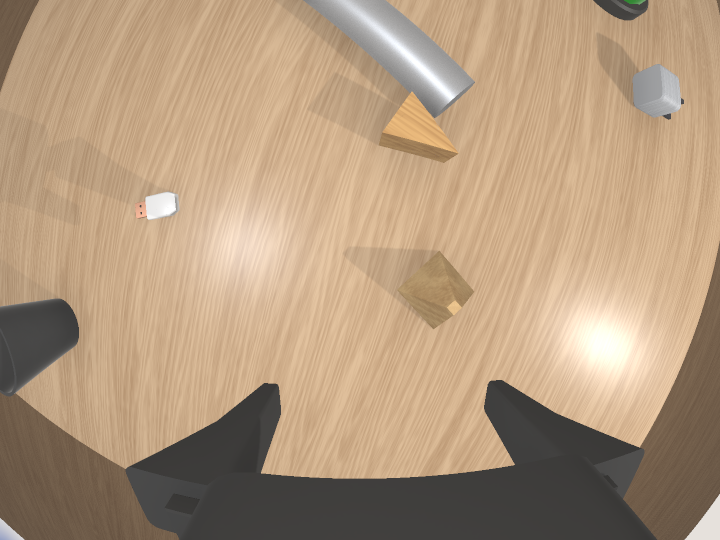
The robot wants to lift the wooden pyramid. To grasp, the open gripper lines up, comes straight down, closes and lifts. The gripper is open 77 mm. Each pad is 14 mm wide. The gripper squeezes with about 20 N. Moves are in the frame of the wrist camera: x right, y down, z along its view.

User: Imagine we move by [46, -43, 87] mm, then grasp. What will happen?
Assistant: It slips out as the fingers close.

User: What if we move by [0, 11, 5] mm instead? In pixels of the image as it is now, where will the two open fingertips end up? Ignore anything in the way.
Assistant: [284, 421] and [479, 417]

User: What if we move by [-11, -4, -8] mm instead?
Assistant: [244, 395] and [465, 396]
